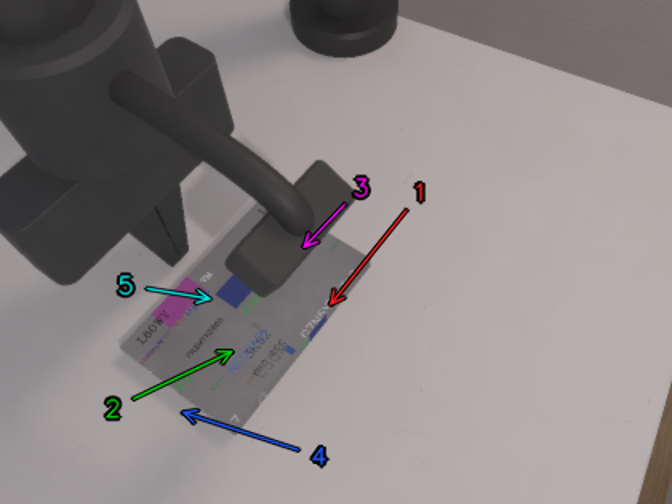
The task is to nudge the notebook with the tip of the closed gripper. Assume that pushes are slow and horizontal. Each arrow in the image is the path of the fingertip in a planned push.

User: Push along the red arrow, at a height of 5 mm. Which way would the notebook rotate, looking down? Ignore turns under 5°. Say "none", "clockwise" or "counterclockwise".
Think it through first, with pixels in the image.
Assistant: The push goes from [406, 210] to [331, 303].
In the image, it goes mostly down.
The center of mass is at [250, 305].
The push's line passes right of the center of mass.
Pushing down, right of the center of mass, turns it clockwise.
Answer: clockwise
